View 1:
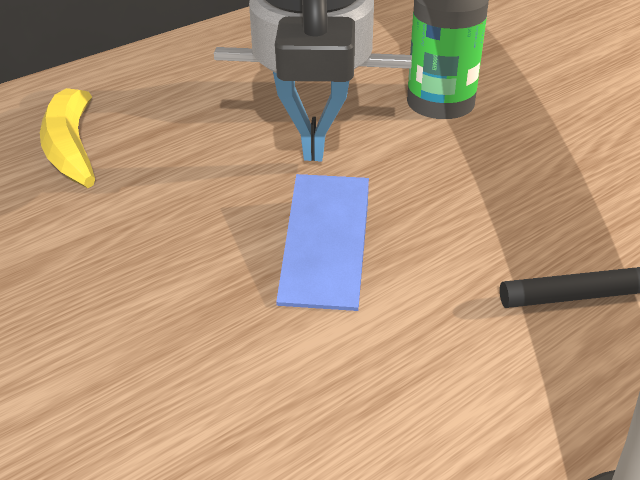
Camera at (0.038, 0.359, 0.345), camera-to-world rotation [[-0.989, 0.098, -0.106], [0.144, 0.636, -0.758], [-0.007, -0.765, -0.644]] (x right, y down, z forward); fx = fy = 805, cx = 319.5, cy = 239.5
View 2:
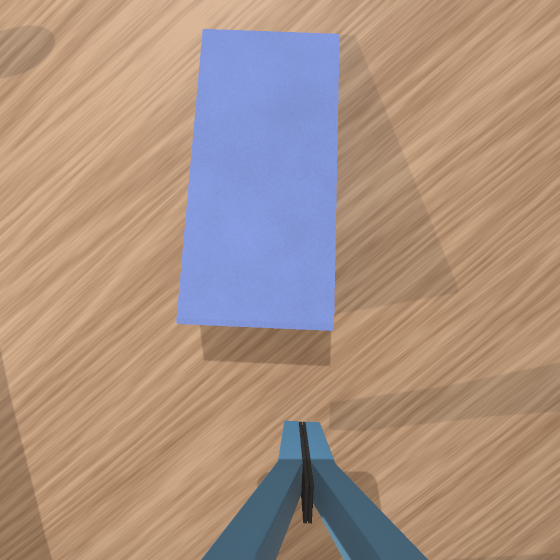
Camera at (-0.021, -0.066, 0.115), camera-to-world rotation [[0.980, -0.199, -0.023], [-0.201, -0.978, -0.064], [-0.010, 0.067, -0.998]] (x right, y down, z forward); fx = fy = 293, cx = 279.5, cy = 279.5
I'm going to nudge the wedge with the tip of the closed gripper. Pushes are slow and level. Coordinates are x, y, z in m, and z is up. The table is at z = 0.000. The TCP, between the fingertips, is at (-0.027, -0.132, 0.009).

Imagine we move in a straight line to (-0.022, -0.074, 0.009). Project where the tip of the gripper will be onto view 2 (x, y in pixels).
(284, 282)

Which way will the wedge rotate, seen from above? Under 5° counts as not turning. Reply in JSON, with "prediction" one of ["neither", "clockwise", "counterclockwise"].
{"prediction": "neither"}
